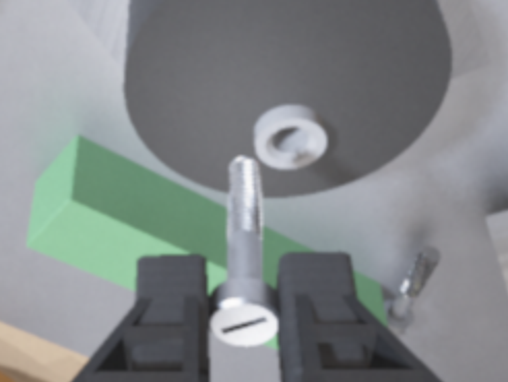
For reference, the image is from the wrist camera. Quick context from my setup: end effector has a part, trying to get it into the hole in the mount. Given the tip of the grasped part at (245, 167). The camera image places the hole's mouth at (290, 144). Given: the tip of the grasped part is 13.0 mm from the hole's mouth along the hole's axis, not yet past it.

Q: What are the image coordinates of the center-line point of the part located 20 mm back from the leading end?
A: (244, 262)
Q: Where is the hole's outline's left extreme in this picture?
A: (272, 146)
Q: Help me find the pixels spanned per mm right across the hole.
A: 5.9
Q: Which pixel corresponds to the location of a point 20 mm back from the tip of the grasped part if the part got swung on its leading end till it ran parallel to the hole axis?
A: (252, 271)
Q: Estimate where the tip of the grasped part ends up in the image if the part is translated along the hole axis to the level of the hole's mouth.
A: (241, 111)
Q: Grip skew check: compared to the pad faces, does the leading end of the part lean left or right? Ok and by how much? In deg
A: 3 degrees right
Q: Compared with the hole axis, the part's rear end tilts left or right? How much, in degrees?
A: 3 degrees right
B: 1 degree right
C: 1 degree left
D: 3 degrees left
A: D
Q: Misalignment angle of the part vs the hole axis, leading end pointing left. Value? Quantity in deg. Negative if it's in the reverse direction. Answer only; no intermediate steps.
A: -3
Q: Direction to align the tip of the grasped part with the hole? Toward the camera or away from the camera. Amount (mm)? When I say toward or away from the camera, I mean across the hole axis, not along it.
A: 9.1 mm away
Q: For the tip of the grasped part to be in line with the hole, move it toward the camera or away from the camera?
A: Away
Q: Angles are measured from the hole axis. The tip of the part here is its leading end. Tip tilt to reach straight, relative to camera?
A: 6° toward the camera.
